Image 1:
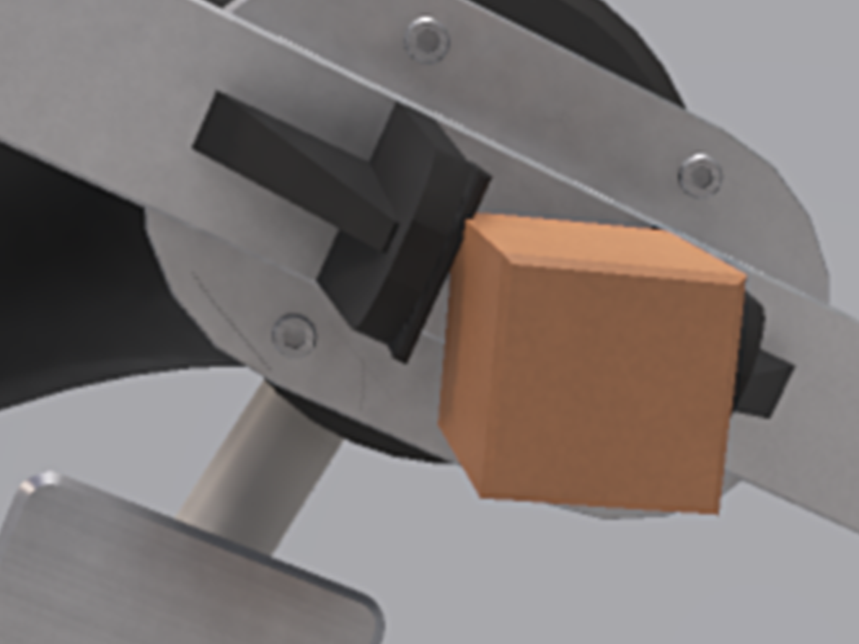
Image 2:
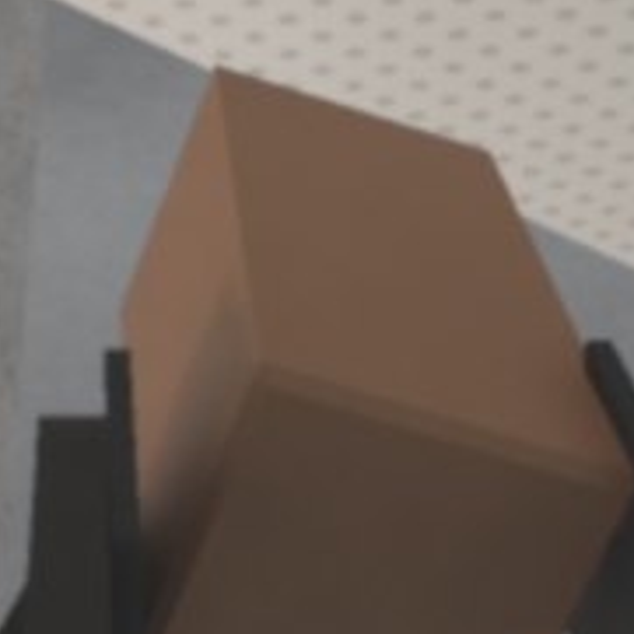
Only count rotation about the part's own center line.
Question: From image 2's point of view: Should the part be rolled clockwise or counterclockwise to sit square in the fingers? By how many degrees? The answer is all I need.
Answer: 20° counterclockwise
